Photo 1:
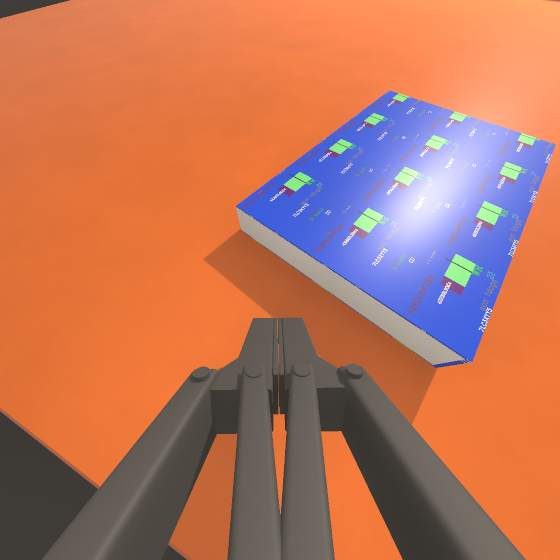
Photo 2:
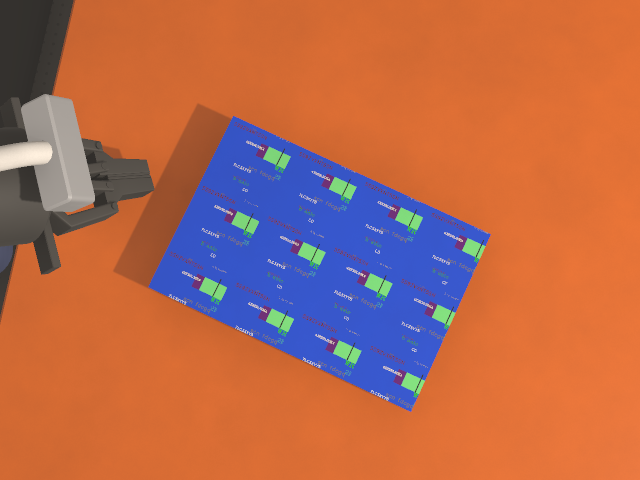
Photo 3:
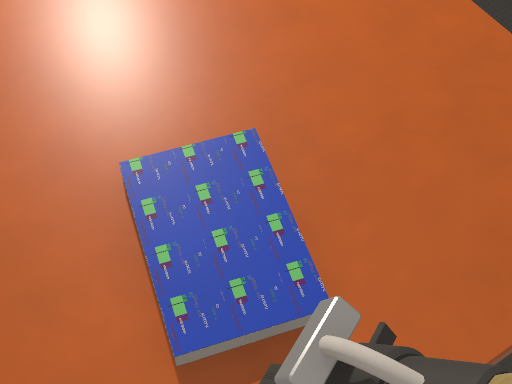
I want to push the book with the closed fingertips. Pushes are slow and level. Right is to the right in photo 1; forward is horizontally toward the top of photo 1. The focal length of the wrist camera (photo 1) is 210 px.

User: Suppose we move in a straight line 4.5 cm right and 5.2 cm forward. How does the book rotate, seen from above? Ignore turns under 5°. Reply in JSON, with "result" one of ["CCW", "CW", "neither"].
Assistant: {"result": "neither"}

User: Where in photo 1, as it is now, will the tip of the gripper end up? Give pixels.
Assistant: (354, 245)
